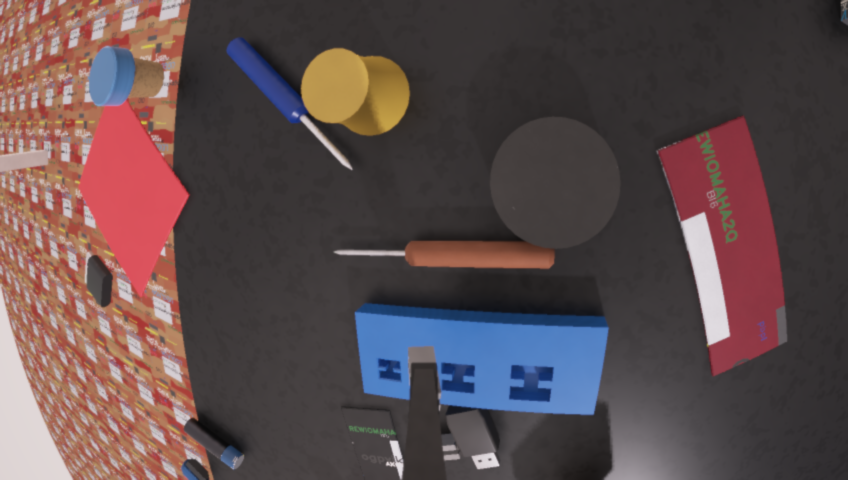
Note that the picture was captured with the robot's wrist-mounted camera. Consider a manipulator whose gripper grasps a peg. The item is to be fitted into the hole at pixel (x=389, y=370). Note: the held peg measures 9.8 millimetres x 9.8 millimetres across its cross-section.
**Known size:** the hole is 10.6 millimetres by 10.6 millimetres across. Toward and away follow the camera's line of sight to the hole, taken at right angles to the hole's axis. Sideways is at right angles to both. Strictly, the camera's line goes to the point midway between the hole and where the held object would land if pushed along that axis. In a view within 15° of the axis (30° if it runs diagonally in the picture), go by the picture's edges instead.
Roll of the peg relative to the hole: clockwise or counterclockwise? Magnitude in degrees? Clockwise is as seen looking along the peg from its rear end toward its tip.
clockwise, 4 degrees
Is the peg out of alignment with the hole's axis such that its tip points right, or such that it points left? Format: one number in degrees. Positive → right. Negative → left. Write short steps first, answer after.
Tip at [420, 355]
10 mm back along its center line: [422, 372]
If it were straight, that would be at [412, 367]
The difference has a component of 11.1 px right
At about 2.7 px/mm, that's 11.1 / 2.7 = 4.1 mm
Its rear end leans asin(4.1 / 10) = 24° that way, so its tip points left
Answer: -24
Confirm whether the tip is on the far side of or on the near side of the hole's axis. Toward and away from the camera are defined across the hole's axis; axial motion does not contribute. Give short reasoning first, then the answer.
Tip at [420, 355], hole at [389, 370]
Gap along the axis ≈ 15.1 mm
Pushed straight in, it lands at [430, 338]
Its miss has a component of 49.2 px to the near side
Scale that way ≈ 1.86 px/mm
Offset = 49.2 / 1.86 = 26.5 mm
Answer: near side
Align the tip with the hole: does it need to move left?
yes
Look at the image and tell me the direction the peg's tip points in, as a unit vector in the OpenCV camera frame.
[-0.09, -0.43, 0.90]
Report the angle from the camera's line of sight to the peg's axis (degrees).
42 degrees
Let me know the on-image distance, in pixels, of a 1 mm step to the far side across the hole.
1.7
